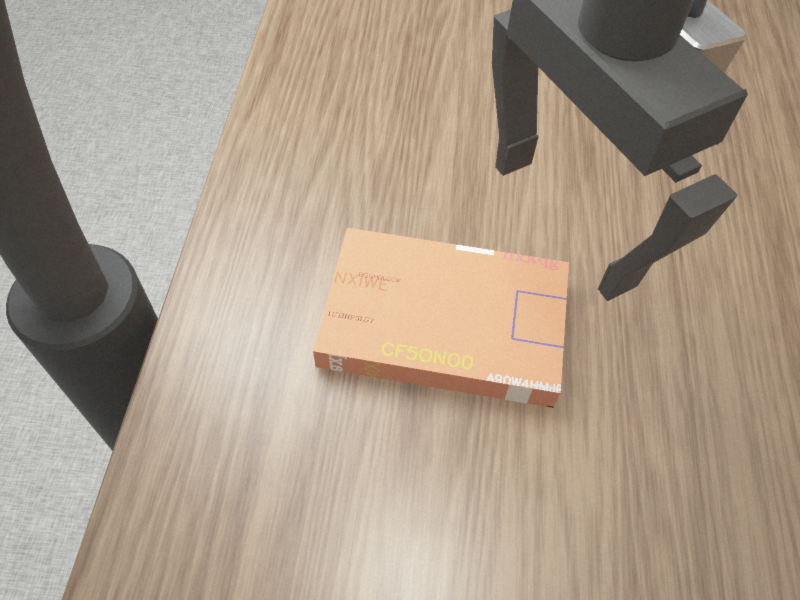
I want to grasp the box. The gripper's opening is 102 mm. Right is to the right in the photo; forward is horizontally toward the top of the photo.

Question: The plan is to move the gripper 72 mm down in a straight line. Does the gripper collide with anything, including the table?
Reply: No
